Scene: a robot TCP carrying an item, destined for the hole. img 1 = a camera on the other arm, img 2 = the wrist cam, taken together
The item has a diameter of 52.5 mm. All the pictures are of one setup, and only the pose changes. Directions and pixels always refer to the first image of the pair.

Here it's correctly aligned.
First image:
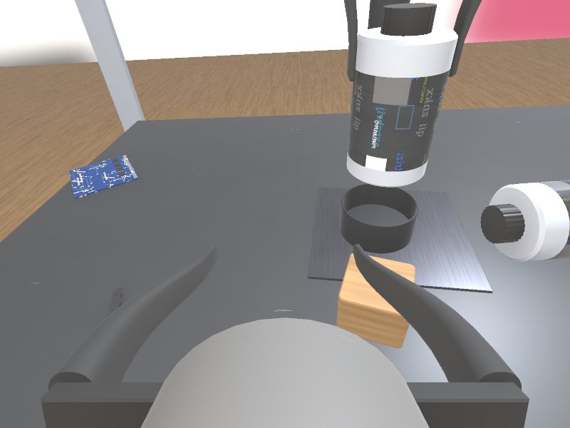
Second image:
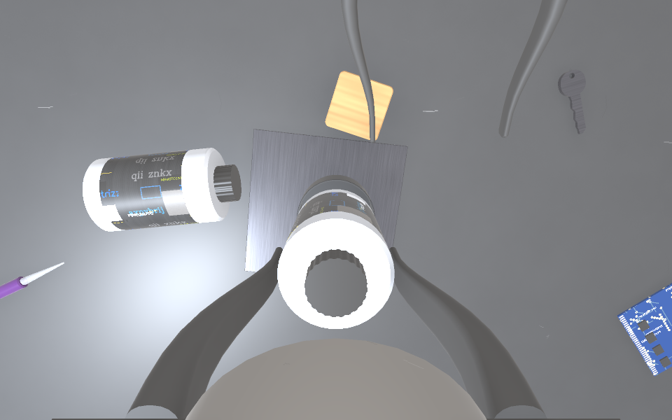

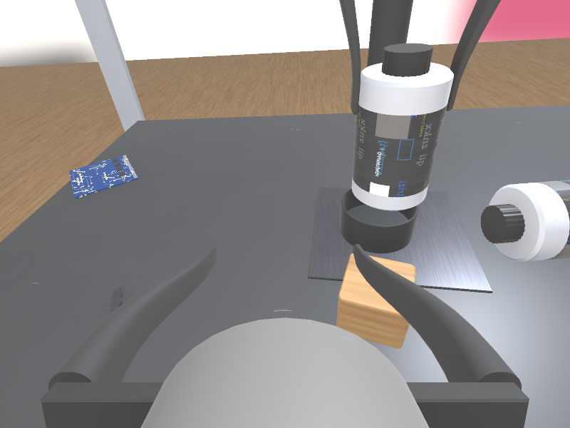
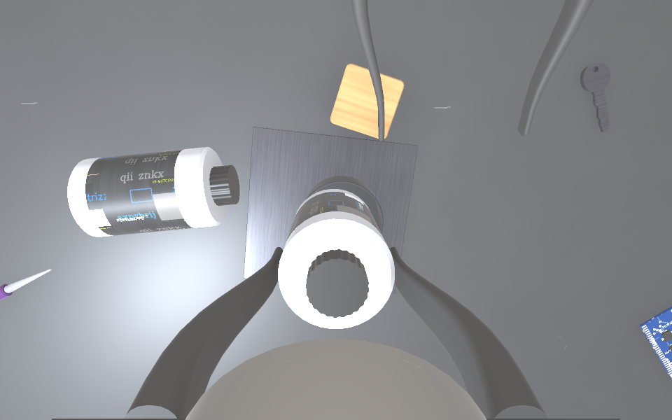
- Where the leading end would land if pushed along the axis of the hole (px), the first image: [385, 201]

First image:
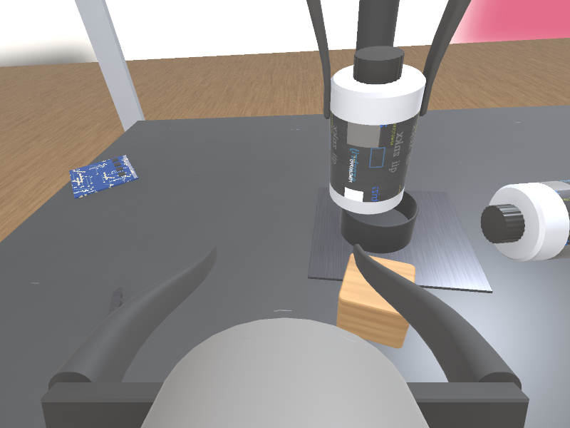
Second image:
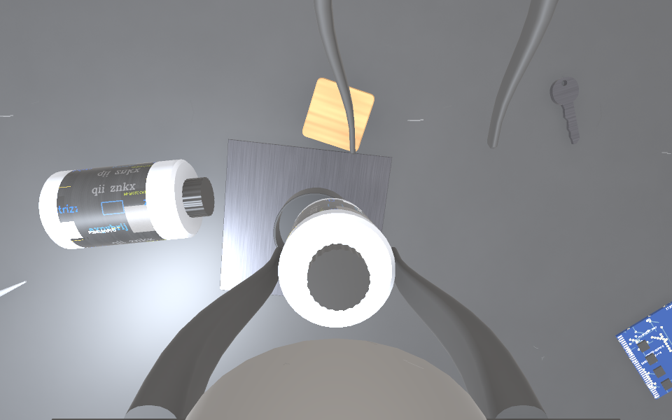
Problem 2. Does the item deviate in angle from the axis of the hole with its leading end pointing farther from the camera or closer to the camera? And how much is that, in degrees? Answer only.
5 deg farther
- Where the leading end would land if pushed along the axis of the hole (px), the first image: [363, 203]

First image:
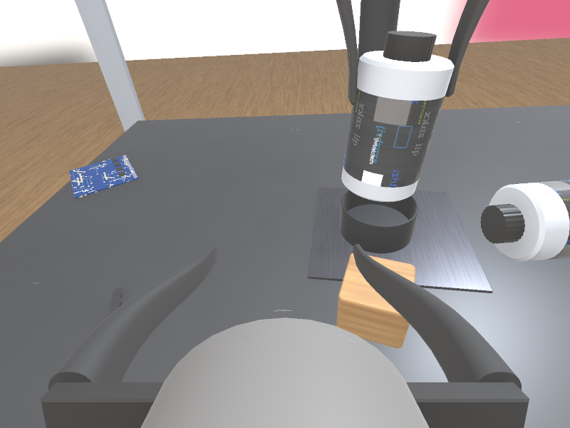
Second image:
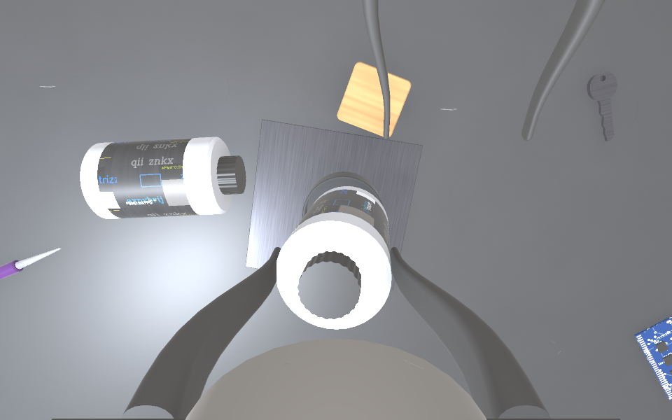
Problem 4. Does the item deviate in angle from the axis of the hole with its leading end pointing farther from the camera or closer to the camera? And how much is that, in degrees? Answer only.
3 deg closer
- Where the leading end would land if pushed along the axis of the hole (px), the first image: [374, 201]

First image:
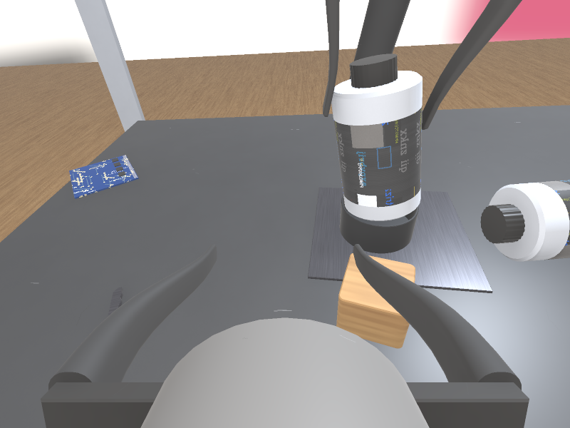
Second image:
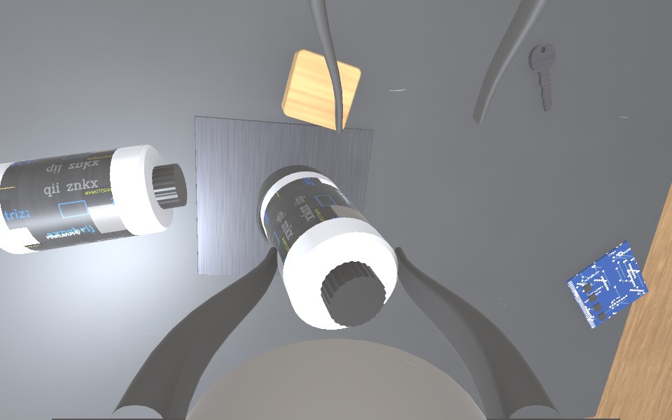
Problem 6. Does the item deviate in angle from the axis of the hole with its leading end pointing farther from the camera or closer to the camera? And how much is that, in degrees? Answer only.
2 deg closer
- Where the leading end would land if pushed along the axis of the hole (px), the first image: [380, 208]
